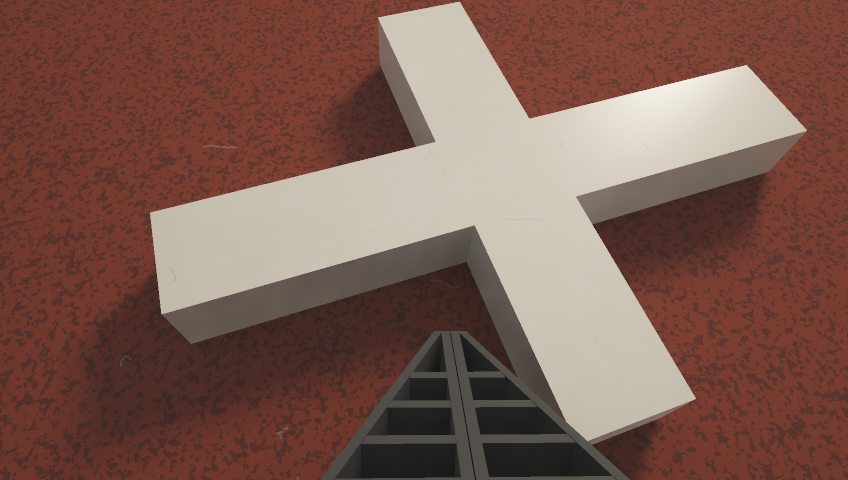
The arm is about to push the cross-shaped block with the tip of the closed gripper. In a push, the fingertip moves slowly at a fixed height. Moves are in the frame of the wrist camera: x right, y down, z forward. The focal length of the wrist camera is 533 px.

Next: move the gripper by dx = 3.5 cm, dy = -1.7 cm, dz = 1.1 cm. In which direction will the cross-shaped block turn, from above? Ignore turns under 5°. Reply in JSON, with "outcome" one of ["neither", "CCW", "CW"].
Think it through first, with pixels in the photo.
The push goes from [449, 353] to [590, 273].
In the photo, it goes mostly right.
The center of mass is at [498, 189].
The push's line passes below the center of mass.
Pushing right, below the center of mass, turns it counterclockwise.
Answer: {"outcome": "CCW"}

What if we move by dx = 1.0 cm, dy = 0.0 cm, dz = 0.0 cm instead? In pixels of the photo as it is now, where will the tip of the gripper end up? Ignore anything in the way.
[494, 353]

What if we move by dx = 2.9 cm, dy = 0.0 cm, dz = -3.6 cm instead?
[647, 404]
